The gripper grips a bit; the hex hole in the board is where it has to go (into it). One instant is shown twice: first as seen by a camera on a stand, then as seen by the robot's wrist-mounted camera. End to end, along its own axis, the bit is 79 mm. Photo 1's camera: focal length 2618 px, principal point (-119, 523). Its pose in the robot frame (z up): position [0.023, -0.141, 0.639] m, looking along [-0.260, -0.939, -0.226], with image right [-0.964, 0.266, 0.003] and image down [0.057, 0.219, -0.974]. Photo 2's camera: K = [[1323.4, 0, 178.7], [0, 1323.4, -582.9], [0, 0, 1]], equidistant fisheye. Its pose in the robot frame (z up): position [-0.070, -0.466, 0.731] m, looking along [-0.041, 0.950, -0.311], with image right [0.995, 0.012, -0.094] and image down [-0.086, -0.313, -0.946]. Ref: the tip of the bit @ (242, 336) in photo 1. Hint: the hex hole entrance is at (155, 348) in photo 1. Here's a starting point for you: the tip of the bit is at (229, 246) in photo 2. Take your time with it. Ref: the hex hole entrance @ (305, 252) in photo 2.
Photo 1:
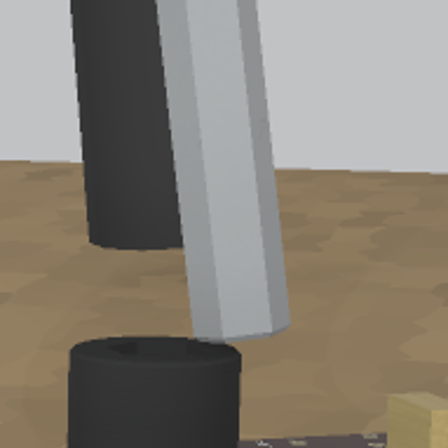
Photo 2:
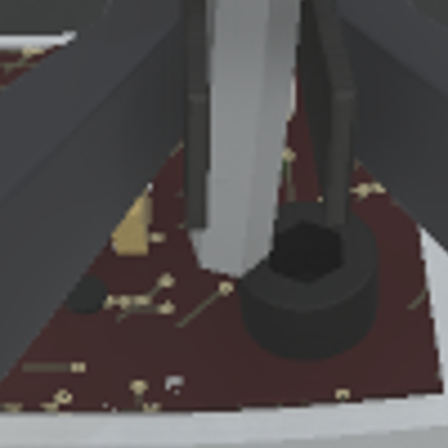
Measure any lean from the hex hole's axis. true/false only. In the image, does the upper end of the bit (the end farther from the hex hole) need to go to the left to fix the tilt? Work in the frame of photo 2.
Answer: true
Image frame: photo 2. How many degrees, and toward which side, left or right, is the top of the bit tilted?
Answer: 6 degrees, right
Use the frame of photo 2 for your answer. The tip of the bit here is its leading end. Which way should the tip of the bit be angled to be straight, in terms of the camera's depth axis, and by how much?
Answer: Toward the camera, 6°
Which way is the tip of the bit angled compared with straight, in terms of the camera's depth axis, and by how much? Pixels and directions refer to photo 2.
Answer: Away from the camera, 6°
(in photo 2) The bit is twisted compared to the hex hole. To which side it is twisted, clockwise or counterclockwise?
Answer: Counterclockwise
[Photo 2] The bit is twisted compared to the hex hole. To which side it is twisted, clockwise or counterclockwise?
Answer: Counterclockwise
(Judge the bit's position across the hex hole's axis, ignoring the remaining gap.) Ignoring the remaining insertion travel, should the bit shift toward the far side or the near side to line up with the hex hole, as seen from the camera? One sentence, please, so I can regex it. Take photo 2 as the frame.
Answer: It should shift toward the near side.
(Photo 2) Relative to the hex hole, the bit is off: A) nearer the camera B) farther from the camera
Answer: B
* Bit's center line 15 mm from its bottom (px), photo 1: (225, 180)
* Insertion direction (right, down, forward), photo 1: [0.00, 0.97, 0.23]
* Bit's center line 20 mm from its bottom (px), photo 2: (238, 153)
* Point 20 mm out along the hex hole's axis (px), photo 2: (299, 146)
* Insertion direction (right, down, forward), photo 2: [0.09, 0.95, 0.31]
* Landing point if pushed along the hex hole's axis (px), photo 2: (230, 251)
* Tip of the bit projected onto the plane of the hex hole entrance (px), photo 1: (242, 346)
